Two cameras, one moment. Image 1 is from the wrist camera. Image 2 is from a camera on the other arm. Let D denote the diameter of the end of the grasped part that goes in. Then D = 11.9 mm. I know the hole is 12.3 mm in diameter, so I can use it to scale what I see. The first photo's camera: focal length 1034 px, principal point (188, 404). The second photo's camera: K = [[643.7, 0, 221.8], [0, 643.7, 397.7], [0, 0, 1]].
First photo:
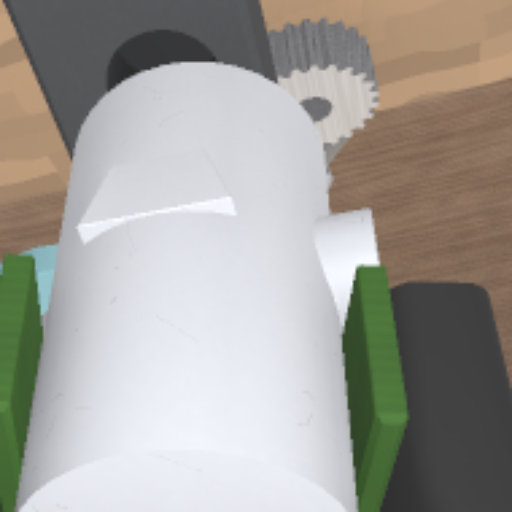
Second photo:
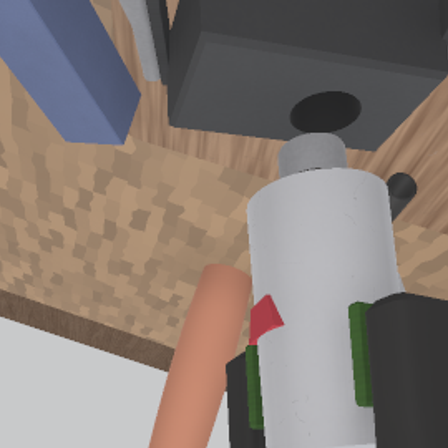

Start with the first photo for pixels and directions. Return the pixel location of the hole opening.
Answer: (164, 82)
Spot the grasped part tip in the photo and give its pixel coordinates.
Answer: (201, 114)
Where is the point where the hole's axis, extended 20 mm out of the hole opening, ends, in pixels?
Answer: (157, 207)
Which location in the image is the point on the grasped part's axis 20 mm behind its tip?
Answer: (196, 242)
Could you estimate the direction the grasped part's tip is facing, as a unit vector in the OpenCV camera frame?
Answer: [0.03, -0.76, 0.65]
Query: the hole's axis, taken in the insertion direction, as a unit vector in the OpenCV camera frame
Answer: [0.02, -0.78, 0.63]
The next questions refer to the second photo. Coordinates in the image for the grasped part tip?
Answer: (310, 150)
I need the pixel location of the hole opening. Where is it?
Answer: (325, 113)
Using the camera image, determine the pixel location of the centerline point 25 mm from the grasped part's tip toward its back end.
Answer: (324, 286)
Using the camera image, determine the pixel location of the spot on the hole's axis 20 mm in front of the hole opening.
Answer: (333, 223)
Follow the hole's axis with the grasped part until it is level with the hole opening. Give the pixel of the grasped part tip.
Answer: (309, 124)
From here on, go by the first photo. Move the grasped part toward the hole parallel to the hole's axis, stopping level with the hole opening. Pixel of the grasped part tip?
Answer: (201, 86)
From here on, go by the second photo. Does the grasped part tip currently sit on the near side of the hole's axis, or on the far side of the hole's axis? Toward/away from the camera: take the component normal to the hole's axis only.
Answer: far side
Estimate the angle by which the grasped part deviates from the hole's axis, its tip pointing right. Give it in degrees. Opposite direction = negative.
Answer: -1
